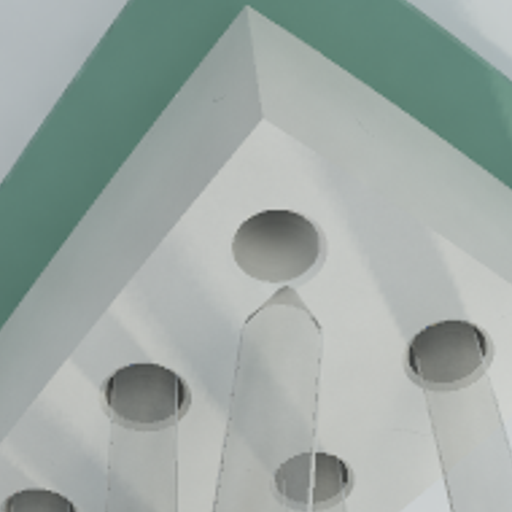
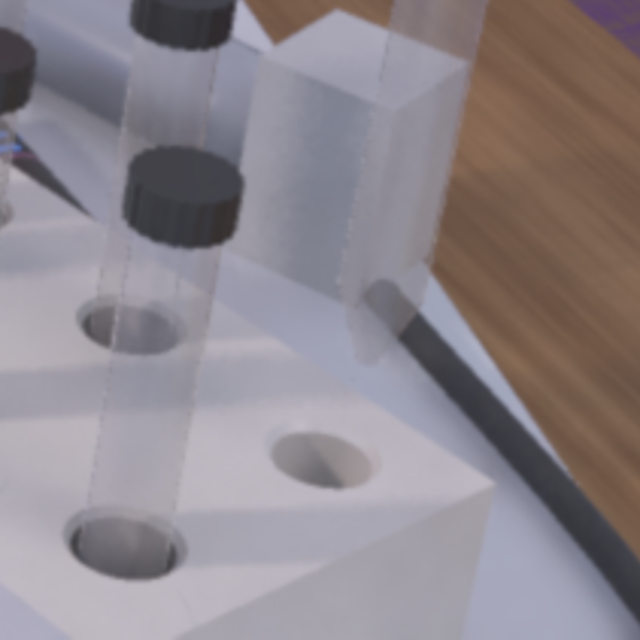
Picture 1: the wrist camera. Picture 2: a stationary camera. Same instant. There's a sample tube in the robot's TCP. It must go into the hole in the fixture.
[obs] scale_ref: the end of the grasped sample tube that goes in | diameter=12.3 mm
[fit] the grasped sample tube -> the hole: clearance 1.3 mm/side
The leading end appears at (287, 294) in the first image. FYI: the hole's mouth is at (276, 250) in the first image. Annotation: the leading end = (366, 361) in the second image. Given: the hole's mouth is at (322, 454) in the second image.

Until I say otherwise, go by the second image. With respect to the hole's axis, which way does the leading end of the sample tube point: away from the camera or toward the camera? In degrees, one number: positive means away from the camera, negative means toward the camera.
-8
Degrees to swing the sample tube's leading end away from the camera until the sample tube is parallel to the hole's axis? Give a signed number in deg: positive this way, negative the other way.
8
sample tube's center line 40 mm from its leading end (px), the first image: (266, 477)
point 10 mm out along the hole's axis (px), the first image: (280, 285)
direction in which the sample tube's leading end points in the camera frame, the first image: [0.15, -0.70, 0.70]
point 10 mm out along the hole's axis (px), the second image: (333, 396)
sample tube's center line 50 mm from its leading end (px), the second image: (433, 35)
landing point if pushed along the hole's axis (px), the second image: (346, 461)
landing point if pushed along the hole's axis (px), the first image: (279, 233)
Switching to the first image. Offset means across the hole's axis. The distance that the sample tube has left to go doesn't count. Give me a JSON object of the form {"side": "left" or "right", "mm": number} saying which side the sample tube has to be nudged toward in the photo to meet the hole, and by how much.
{"side": "left", "mm": 0.8}
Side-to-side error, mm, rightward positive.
0.8 mm
